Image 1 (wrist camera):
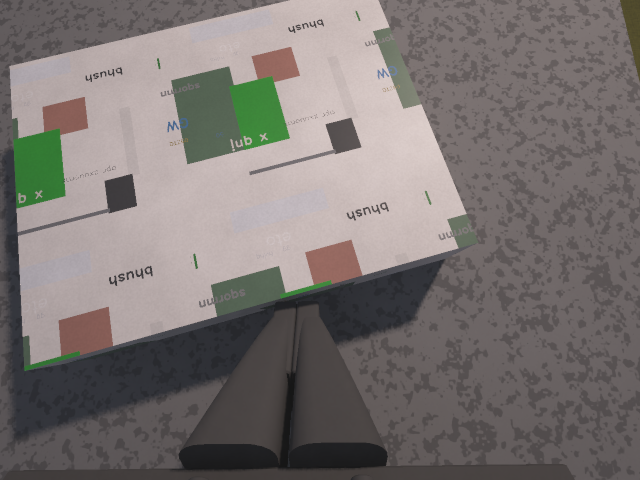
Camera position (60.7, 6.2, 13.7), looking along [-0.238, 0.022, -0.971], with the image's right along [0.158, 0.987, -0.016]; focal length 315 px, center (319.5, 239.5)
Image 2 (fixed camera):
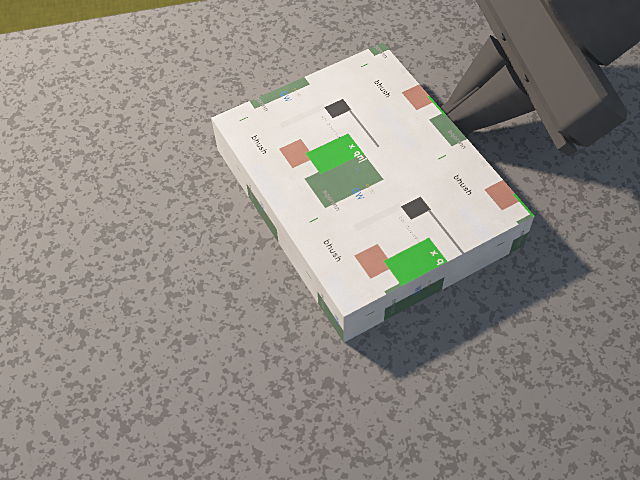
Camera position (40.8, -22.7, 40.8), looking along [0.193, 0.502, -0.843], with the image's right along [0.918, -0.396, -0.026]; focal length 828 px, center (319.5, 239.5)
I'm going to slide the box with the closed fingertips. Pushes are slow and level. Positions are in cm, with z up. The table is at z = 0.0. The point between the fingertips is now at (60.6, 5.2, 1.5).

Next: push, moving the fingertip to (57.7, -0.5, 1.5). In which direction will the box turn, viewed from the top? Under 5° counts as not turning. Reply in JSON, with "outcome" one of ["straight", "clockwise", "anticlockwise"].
{"outcome": "clockwise"}
